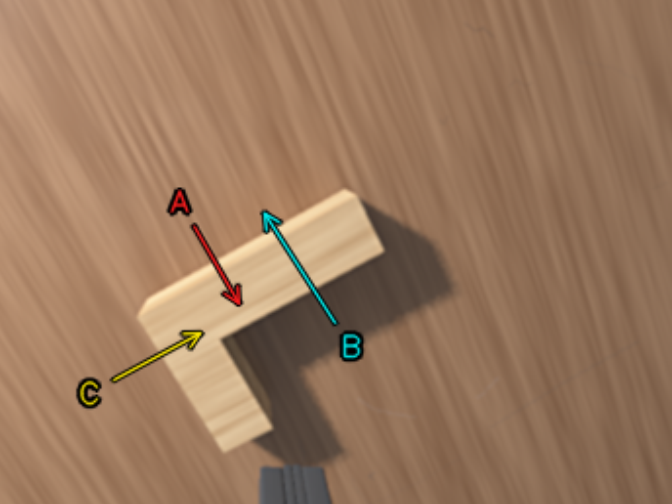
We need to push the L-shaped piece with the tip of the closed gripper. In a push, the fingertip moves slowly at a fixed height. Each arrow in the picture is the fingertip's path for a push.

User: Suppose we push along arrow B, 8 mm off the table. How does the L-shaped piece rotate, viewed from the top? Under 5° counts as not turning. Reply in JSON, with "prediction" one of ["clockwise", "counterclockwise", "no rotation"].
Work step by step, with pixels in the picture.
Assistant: The push goes from (335, 323) to (264, 213).
In the picture, it goes mostly up.
The center of mass is at (246, 312).
The push's line passes right of the center of mass.
Pushing up, right of the center of mass, turns it counterclockwise.
Answer: {"prediction": "counterclockwise"}
